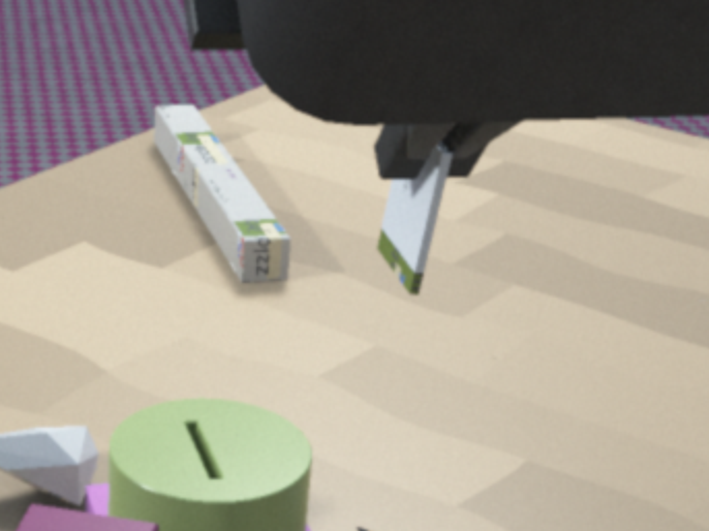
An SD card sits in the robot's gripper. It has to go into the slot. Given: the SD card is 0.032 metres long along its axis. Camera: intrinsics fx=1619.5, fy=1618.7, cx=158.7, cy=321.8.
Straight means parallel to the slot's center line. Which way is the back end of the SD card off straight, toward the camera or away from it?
Away from the camera, by 2.0°.
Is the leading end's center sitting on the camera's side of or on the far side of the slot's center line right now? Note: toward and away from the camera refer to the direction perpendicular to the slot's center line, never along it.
Far side
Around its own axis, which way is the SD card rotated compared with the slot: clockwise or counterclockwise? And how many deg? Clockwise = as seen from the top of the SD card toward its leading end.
Clockwise, 2.2°
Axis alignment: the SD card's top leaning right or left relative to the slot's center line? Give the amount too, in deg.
Right, 6.5°
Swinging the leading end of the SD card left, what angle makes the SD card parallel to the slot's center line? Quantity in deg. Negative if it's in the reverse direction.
-6.5
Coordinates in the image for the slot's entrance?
(203, 449)
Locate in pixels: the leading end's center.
(397, 271)
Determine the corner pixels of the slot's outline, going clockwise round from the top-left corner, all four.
(184, 421), (196, 420), (222, 477), (210, 478)
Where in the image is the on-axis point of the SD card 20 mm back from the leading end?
(416, 186)
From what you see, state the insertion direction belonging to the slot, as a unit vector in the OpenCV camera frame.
[-0.03, 0.90, 0.44]
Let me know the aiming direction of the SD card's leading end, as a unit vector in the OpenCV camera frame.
[-0.15, 0.90, 0.42]
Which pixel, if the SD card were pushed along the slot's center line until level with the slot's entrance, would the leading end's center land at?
(380, 424)
